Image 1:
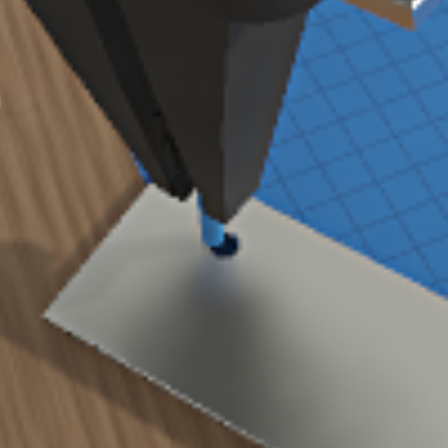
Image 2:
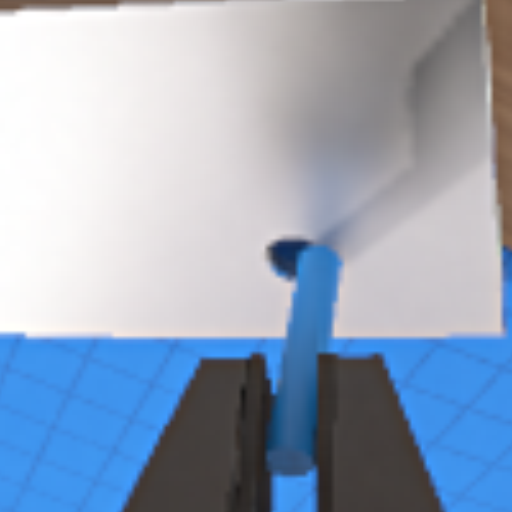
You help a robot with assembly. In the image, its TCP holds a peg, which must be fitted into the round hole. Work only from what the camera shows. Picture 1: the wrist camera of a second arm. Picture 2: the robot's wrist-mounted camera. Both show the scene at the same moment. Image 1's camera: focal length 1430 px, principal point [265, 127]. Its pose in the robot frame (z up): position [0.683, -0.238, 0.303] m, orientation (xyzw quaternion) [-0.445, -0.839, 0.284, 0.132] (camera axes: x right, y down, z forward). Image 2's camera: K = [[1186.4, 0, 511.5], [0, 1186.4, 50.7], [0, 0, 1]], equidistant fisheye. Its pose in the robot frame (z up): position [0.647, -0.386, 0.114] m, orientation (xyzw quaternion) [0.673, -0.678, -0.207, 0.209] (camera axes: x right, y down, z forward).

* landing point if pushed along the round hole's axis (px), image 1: [213, 237]
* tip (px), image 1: [213, 237]
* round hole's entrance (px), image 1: [224, 244]
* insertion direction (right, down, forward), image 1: [0.03, 0.59, 0.80]
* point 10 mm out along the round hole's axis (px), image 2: [284, 317]
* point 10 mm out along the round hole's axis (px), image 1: [222, 222]
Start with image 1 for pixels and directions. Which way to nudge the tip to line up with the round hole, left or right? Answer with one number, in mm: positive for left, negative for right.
-2
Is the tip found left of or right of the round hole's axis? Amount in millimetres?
2 mm left
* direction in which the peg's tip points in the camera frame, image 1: [0.03, 0.59, 0.80]
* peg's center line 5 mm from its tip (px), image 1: [211, 226]
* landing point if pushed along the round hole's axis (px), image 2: [320, 260]
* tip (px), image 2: [320, 261]
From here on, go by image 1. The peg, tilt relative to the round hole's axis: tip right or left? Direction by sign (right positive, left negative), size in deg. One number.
0
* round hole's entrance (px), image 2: [294, 259]
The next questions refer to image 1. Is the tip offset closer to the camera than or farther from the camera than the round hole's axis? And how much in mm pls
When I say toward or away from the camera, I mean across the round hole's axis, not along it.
2 mm farther
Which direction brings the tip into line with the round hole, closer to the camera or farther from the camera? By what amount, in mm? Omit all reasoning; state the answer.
2 mm closer
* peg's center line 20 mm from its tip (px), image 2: [301, 382]
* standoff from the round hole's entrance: 0 mm
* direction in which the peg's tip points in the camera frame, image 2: [-0.01, -0.56, 0.83]
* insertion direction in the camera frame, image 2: [-0.01, -0.56, 0.83]
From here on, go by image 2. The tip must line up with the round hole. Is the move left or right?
left
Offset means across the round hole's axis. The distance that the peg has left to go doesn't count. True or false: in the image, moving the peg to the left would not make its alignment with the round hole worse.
True
